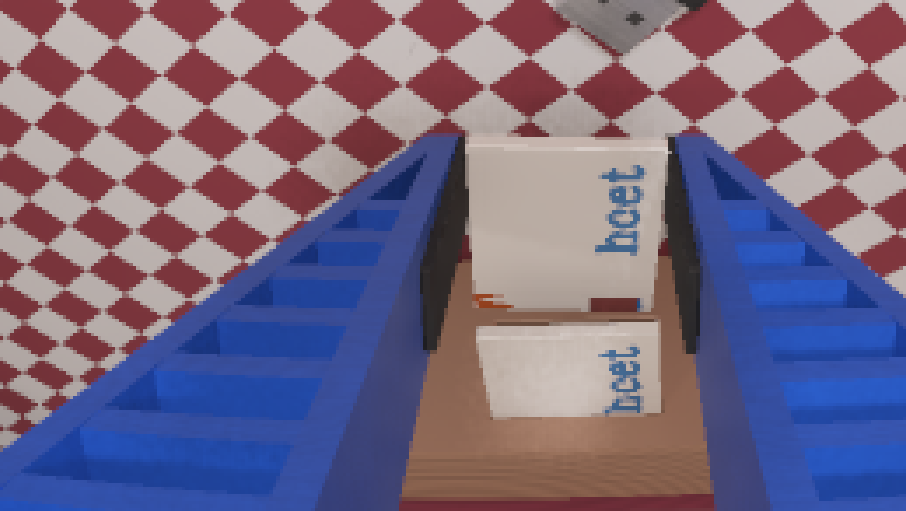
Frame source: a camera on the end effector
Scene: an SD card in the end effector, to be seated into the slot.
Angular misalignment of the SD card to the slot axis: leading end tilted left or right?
Left

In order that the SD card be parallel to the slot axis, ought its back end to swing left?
Yes

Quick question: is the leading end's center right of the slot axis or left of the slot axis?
Left

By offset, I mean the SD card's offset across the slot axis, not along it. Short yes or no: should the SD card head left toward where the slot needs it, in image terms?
No

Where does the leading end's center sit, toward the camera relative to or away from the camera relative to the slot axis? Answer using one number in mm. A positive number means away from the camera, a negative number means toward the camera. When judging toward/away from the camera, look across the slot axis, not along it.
-7.6

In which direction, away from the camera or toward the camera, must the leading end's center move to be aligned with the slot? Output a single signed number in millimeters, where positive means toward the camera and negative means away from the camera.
-7.6
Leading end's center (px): x=563, y=305
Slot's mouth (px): x=576, y=325
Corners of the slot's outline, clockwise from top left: x=496, y=321, x=657, y=316, x=658, y=329, x=495, y=334
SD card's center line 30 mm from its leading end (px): x=567, y=153
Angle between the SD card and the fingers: 63 deg
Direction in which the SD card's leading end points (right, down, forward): [-0.03, 0.77, 0.64]

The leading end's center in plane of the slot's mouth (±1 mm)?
No
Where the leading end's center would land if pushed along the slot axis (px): x=570, y=368
